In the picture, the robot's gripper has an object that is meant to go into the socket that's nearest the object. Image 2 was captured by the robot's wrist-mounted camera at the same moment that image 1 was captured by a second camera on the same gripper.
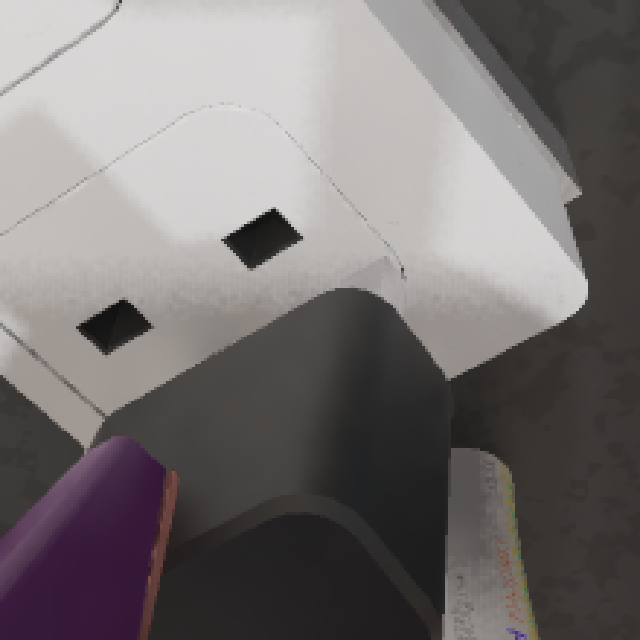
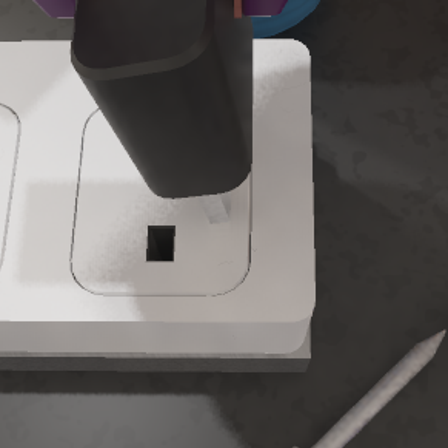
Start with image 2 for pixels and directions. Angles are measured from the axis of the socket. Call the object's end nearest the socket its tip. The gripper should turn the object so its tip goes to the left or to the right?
So the tip goes to the left.

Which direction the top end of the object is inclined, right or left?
It is inclined to the left.

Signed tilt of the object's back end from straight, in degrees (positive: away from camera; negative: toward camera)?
+1.8°

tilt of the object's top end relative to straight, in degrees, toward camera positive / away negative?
-1.8°

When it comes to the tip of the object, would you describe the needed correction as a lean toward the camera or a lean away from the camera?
Away

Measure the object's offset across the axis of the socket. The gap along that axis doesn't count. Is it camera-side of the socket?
No.

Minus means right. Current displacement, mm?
-12.8 mm

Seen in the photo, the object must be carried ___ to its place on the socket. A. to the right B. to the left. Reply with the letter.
B
